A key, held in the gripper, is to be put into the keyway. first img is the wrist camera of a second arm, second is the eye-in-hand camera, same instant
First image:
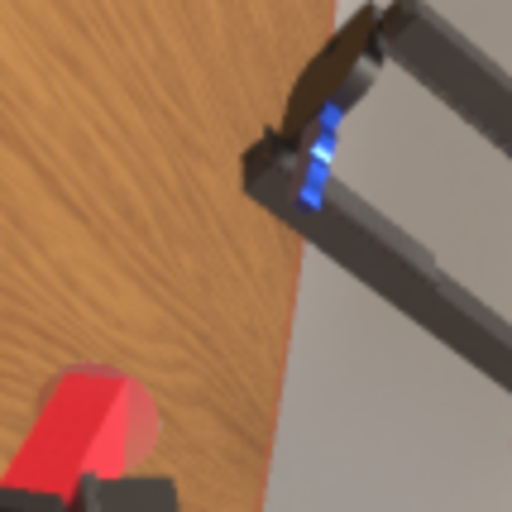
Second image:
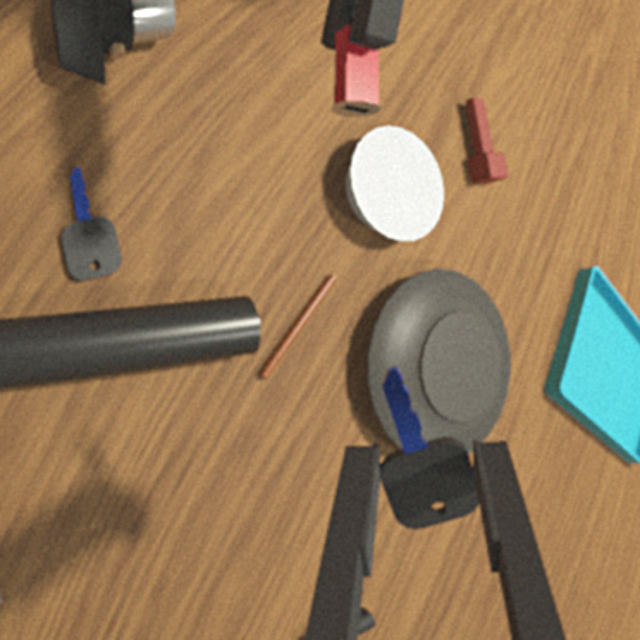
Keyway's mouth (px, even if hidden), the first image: [96, 419]
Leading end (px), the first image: [304, 205]
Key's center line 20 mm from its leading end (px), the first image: [325, 120]
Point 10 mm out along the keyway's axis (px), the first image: [121, 373]
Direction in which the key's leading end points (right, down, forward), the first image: [-0.29, 0.52, -0.81]
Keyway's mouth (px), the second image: [356, 109]
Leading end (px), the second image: [392, 368]
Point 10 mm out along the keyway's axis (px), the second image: [355, 146]
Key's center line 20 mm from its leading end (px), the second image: [417, 445]
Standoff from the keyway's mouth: 63.1 mm
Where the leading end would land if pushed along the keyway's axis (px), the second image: [386, 94]
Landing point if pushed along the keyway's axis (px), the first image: [222, 433]
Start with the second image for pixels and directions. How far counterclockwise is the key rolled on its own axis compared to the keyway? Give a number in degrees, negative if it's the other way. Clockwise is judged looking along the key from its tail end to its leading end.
37.5
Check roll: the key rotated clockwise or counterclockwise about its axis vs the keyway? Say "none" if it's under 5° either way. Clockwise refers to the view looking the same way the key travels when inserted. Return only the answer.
Counterclockwise
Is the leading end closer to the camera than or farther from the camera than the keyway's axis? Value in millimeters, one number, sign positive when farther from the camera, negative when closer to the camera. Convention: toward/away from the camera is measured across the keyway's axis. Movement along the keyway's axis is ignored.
-10.1
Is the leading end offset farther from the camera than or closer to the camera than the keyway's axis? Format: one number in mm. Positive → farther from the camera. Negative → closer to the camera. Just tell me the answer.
-10.1
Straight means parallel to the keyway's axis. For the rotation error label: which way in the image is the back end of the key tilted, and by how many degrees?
Right, 15.2°
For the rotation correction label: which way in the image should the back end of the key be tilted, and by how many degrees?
Left, 15.2°
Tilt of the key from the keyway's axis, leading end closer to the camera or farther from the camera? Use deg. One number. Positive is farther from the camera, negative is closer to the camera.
-9.6
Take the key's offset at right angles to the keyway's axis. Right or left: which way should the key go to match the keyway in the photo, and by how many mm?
Left, 7.3 mm
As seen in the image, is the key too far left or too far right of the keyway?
Too far right
